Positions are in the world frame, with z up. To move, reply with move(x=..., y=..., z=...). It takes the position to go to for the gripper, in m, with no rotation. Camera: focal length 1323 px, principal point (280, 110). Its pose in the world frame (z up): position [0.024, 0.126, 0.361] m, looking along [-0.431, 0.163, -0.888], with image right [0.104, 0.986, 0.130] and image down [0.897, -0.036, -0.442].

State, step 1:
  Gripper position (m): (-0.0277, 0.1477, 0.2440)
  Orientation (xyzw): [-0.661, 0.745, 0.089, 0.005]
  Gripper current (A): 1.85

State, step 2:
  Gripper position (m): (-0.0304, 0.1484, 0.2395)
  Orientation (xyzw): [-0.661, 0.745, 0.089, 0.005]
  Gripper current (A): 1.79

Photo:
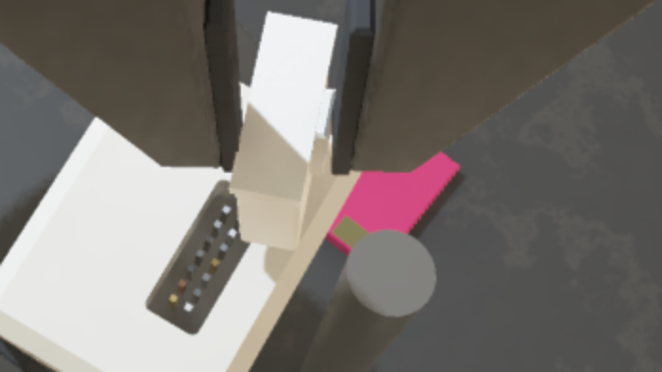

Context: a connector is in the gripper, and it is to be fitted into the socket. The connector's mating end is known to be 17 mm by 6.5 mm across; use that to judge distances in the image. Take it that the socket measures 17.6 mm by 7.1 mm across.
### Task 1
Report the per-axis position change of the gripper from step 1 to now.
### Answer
(-0.0027, 0.0007, -0.0045)

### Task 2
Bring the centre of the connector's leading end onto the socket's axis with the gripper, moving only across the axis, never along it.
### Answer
move(x=-0.0224, y=0.1394, z=0.2373)

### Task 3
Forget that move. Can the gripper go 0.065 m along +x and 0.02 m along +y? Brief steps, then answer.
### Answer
Now at (-0.0304, 0.1484, 0.2395)
Move by (0.0650, 0.0200, 0.0000)
x: -0.0304 + 0.0650 = 0.0346
y: 0.1484 + 0.0200 = 0.1684
z: 0.2395 + 0.0000 = 0.2395
Final answer: move(x=0.0346, y=0.1684, z=0.2395)
